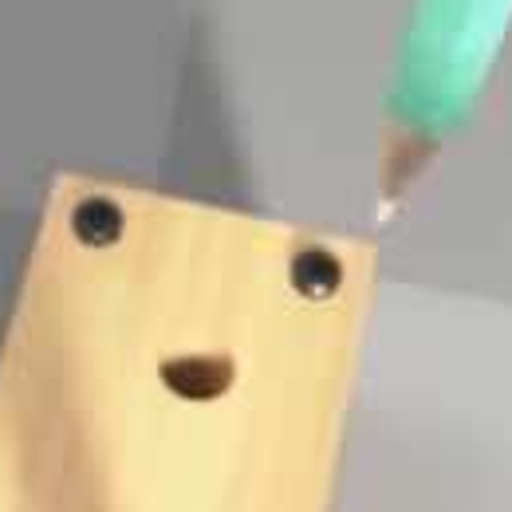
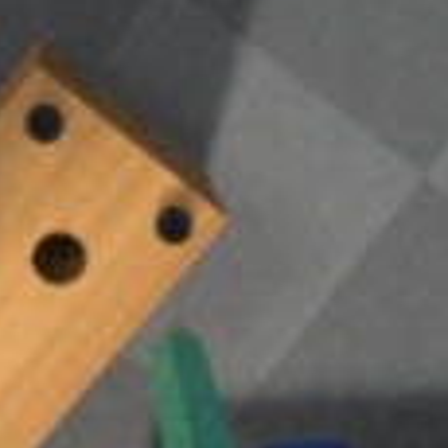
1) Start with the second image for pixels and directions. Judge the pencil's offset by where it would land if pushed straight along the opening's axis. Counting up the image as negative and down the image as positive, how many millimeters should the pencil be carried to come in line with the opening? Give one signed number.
-2.6 mm
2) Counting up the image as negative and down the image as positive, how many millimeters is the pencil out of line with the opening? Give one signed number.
+2.6 mm
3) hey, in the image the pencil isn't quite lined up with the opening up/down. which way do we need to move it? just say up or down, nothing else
up
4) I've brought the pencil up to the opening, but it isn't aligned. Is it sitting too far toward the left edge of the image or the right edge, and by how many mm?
The right edge, 14.1 mm
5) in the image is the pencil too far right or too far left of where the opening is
too far right
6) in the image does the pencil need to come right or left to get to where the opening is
left
